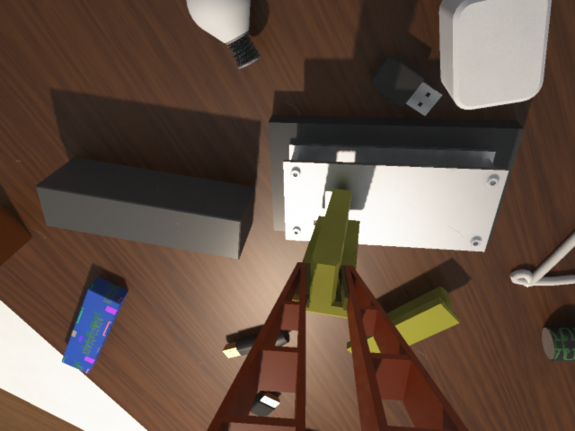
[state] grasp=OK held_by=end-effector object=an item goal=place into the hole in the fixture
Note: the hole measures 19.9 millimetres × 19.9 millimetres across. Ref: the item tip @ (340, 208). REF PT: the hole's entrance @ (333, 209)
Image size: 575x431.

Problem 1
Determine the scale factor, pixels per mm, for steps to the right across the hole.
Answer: 2.1
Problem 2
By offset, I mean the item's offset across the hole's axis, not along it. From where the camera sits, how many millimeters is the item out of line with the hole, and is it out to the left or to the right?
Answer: 3.0 mm, to the right
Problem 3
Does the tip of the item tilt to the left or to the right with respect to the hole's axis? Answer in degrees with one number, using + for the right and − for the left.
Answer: +3
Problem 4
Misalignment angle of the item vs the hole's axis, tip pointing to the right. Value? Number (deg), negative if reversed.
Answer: +3
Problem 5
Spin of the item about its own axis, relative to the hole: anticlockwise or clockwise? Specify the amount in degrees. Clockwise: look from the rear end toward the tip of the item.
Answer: clockwise, 3°
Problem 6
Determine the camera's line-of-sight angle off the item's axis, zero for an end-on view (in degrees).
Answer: 21°
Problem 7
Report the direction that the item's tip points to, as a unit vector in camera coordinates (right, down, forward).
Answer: [0.20, -0.36, 0.91]
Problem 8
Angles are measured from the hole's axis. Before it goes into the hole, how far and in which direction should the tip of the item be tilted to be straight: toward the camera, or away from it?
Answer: 11° toward the camera
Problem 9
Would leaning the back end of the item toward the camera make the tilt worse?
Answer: Yes
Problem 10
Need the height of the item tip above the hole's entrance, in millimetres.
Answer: 3.4 mm
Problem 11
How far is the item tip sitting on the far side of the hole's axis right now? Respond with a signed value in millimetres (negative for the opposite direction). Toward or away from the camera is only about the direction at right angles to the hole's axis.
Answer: -2.9
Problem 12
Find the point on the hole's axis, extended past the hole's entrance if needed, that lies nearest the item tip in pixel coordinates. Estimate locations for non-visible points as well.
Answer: (333, 213)
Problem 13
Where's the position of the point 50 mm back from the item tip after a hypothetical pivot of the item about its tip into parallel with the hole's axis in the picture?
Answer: (336, 280)
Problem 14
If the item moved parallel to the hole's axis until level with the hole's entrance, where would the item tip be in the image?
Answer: (340, 205)
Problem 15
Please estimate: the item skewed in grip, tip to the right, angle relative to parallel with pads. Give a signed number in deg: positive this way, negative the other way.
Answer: +9
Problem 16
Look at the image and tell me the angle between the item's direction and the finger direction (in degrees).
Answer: 9°
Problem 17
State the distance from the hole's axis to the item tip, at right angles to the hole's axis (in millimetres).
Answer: 4.2 mm
